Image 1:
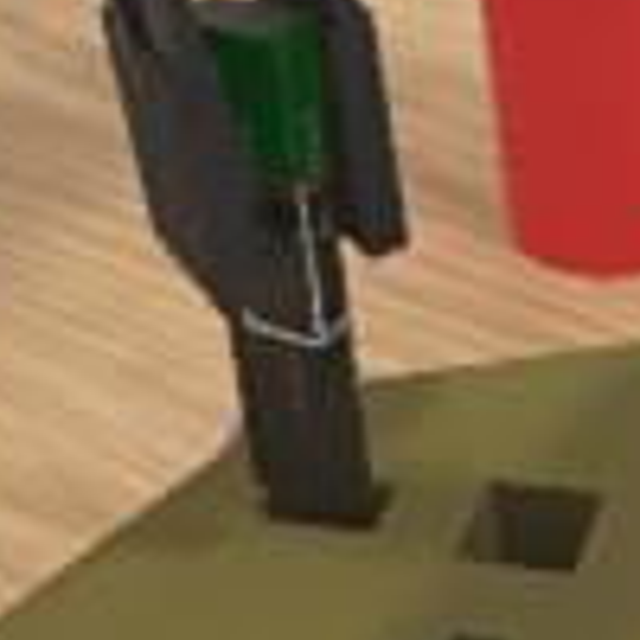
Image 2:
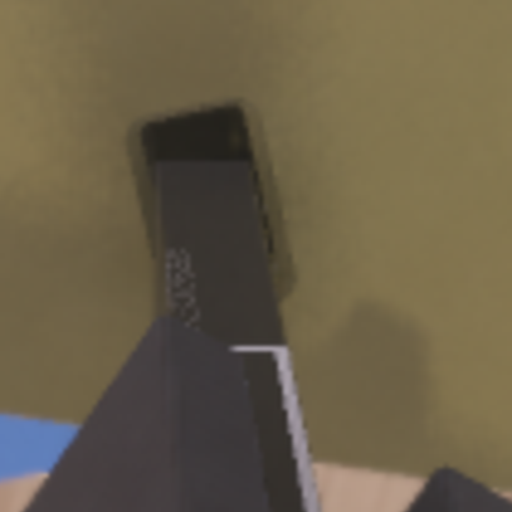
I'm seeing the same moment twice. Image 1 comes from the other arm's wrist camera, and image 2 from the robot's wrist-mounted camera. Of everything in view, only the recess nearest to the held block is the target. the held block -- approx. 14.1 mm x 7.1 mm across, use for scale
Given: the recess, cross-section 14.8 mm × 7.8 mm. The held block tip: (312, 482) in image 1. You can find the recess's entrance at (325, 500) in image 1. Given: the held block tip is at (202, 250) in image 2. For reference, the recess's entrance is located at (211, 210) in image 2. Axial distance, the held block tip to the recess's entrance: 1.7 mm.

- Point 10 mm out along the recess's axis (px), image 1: (312, 438)
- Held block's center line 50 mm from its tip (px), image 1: (261, 141)
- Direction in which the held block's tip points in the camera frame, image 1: [0.07, 0.82, 0.57]
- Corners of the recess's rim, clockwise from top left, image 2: (138, 131), (243, 109), (283, 288), (180, 308)
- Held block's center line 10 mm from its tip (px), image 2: (211, 320)
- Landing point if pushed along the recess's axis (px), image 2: (200, 238)
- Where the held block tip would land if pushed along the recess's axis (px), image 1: (314, 492)

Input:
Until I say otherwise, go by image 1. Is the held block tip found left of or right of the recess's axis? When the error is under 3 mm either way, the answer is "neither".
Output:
neither

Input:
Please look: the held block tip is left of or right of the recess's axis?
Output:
Left

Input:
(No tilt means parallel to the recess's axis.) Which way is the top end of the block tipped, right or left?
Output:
It's tipped right.

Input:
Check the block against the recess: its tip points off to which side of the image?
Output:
Left

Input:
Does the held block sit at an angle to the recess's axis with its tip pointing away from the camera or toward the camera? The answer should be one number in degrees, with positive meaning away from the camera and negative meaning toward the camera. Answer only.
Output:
1

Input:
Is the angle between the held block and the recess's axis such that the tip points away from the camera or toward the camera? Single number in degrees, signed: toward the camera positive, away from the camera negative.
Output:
-1

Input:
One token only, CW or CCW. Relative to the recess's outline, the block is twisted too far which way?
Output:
CW

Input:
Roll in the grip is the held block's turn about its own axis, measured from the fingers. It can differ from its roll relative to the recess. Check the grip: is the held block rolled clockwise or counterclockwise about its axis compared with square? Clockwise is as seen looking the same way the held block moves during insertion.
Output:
Counterclockwise

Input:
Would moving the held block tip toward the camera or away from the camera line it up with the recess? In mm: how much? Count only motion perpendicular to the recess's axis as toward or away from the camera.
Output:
Toward, 2.1 mm

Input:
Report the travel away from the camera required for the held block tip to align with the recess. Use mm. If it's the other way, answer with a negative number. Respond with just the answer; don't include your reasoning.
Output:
-2.1

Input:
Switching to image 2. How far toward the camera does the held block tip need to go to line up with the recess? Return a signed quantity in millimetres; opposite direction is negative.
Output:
2.1

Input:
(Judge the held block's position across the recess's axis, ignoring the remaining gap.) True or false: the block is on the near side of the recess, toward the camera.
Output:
False

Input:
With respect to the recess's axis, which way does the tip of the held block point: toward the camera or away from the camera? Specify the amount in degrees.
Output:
Away, 3°
